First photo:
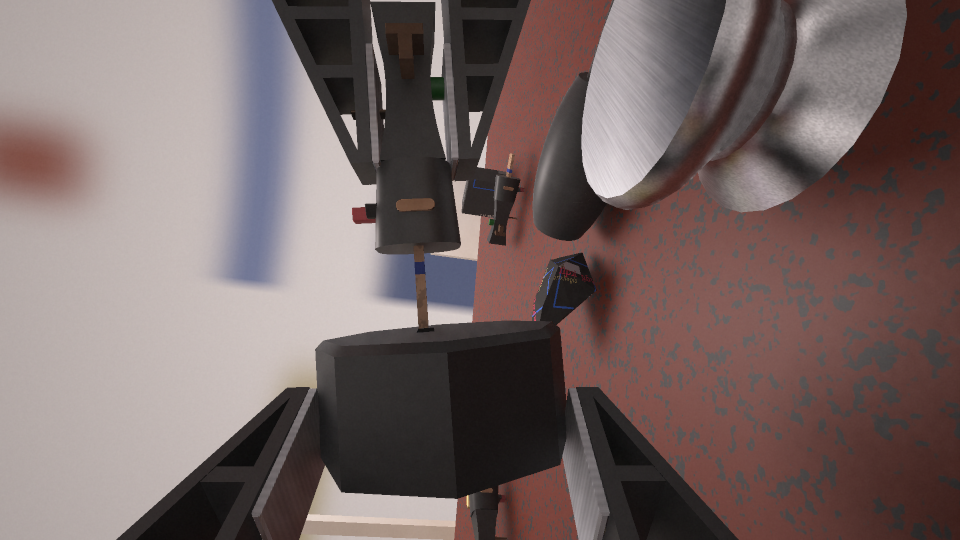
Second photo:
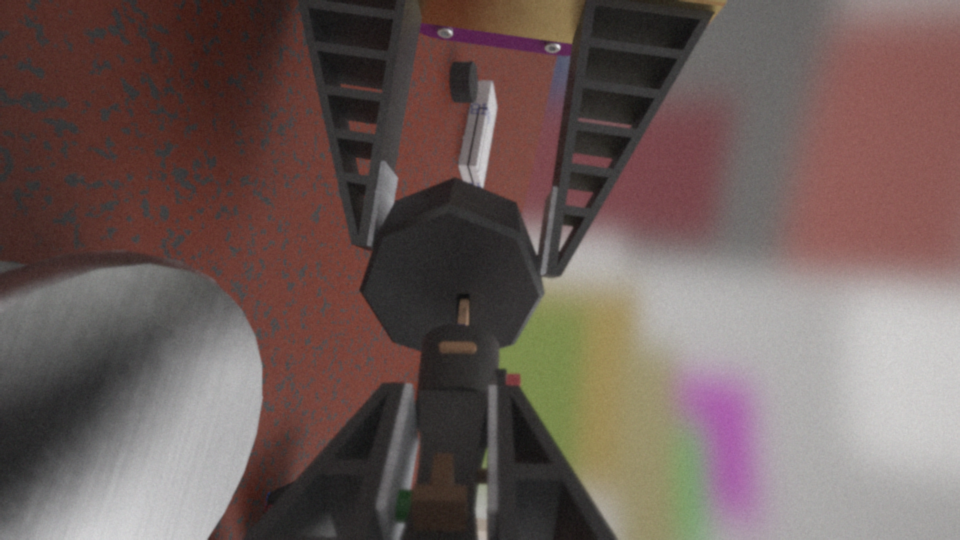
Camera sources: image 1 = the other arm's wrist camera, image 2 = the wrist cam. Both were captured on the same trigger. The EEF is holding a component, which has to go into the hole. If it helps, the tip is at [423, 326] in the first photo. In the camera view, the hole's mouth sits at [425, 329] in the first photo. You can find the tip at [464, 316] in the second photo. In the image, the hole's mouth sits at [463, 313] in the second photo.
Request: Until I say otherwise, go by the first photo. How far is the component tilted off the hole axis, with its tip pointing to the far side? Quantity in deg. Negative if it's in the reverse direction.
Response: 0

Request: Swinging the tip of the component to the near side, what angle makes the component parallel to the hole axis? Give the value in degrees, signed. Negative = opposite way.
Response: 0

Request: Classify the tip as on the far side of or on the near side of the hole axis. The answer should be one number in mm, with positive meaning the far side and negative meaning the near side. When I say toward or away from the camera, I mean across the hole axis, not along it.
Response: 0.3

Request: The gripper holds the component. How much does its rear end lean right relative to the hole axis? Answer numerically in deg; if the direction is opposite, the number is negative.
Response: 0

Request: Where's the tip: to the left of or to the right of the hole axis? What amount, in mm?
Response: 0.3 mm left

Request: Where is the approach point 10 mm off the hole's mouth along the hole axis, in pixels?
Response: [422, 275]

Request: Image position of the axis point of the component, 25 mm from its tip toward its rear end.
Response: [415, 192]

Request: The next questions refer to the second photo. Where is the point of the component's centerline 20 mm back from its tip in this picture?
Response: [458, 378]

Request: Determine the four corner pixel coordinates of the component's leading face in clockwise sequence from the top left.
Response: [460, 299], [468, 299], [468, 332], [461, 332]

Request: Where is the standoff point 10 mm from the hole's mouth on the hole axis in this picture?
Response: [460, 341]

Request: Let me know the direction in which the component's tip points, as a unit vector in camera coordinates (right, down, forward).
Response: [0.03, -0.49, 0.87]

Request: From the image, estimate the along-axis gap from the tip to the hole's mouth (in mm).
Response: 0.6

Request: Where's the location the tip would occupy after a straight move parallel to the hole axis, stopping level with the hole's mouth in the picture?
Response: [464, 314]

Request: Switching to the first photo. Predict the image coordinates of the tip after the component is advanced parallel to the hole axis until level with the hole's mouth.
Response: [424, 329]

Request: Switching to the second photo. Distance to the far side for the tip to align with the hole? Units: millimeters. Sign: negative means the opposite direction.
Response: -0.2
